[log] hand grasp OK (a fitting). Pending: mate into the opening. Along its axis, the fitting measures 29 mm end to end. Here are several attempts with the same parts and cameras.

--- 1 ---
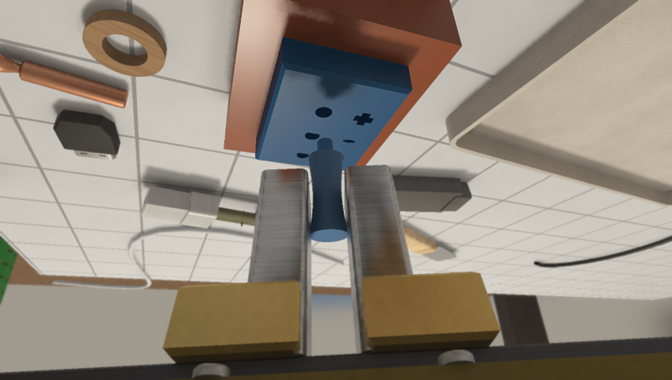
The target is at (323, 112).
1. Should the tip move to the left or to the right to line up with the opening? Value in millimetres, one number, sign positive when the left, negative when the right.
0.0
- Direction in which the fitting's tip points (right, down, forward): [-0.05, -0.90, 0.44]

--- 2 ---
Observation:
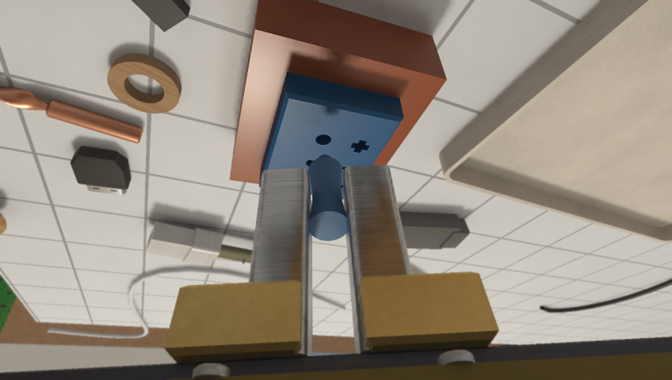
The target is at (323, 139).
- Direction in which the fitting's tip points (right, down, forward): [-0.06, -0.62, 0.78]

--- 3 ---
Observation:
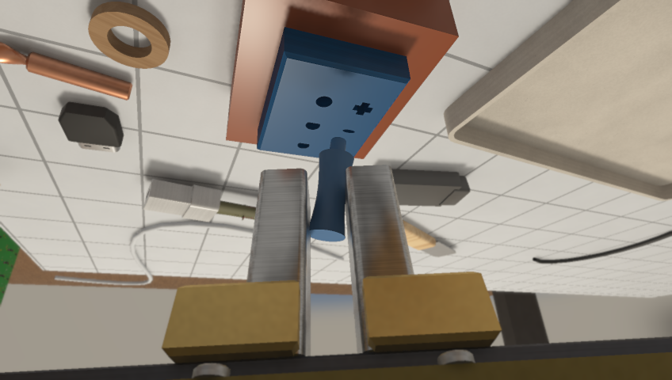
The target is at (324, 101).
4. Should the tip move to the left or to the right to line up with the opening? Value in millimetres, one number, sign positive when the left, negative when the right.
3.8
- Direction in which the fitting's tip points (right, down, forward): [0.12, -0.91, 0.40]

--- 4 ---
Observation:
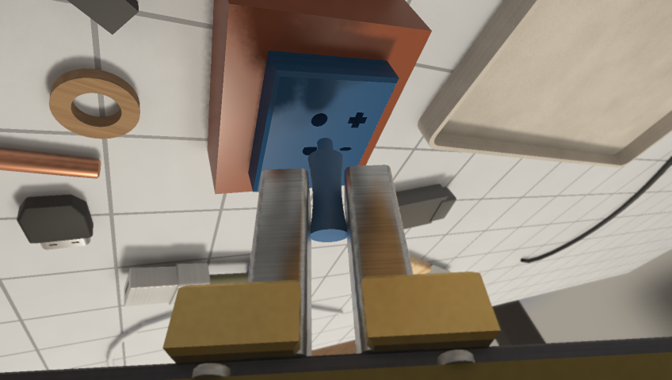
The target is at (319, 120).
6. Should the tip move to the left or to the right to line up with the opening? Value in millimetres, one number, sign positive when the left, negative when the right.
-1.1
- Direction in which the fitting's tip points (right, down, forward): [-0.05, -0.90, 0.44]

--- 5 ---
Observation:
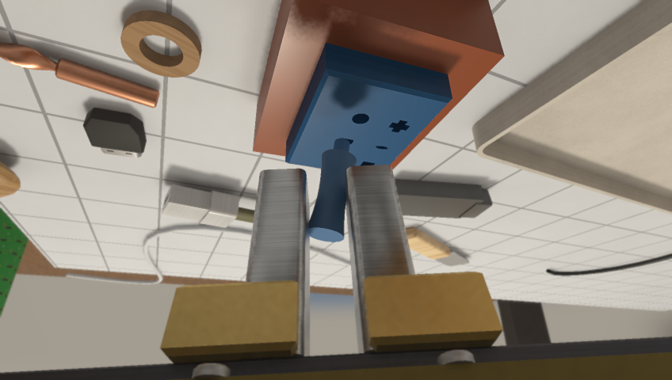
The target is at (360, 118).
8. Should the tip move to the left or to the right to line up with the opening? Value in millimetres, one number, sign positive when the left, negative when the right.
-5.7
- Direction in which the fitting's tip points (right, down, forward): [0.17, -0.88, 0.44]

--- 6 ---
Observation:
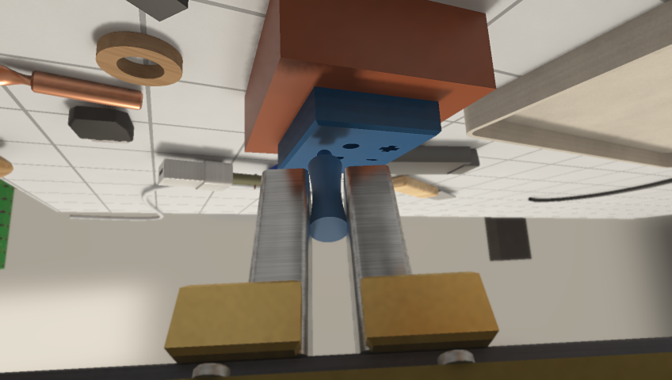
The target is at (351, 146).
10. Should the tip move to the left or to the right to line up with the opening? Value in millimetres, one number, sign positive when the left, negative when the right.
-8.2
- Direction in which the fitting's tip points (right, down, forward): [-0.06, -0.71, 0.70]

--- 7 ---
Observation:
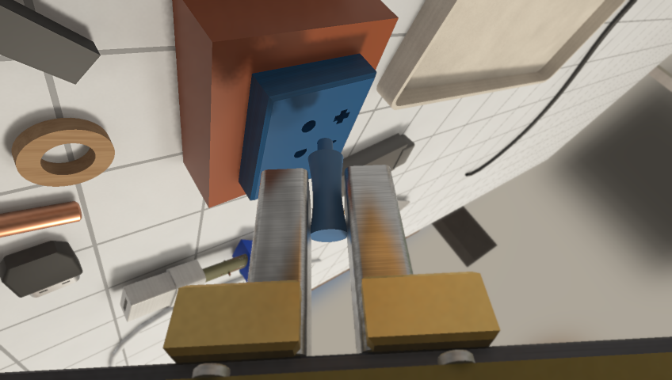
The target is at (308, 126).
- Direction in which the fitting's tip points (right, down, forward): [-0.05, -0.90, 0.44]

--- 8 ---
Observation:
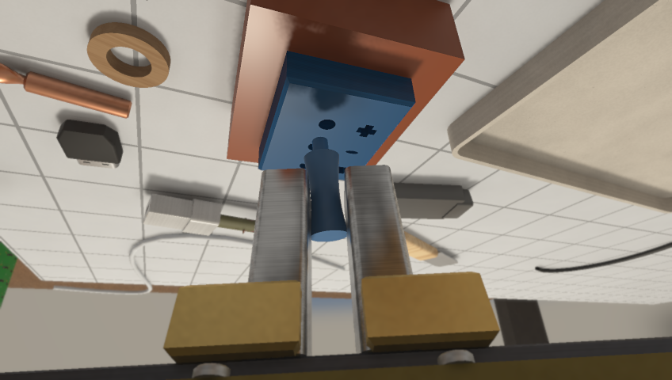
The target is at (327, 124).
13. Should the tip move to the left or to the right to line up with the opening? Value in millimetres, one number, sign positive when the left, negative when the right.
-2.4
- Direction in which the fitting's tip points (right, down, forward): [-0.10, -0.91, 0.40]
